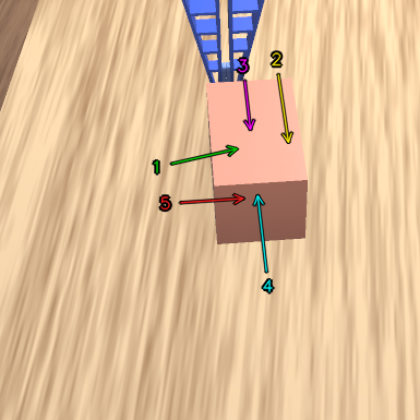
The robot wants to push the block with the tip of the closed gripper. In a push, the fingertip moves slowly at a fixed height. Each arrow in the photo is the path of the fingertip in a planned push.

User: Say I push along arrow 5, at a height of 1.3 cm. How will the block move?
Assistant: It slides, and turns counterclockwise by about 25° (seen from above).
